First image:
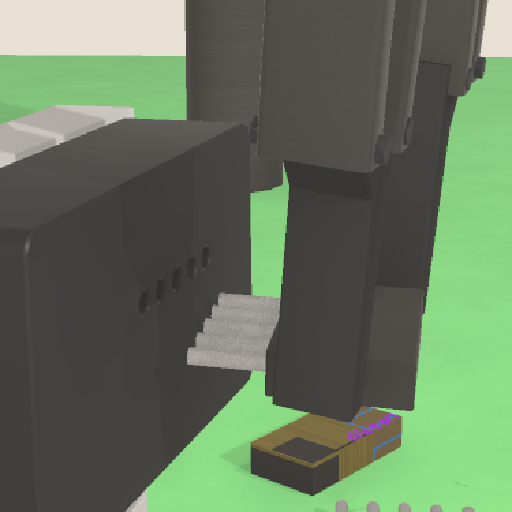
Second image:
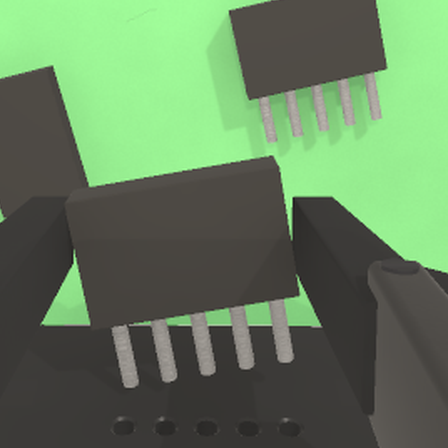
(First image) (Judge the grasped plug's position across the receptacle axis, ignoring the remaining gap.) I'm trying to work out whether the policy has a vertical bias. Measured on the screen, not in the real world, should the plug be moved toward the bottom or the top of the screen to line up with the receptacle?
Top
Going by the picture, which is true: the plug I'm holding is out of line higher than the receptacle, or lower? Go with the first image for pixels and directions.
lower
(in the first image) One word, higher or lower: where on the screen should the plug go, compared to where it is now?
higher
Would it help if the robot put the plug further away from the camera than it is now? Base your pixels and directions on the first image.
No
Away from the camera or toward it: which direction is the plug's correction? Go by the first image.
Toward the camera.
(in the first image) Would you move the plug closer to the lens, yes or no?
Yes
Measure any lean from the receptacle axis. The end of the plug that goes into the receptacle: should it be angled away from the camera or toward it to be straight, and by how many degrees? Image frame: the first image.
Away from the camera, 10°
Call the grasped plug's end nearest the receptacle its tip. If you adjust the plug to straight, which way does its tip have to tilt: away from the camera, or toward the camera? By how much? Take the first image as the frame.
Away from the camera, 10 degrees
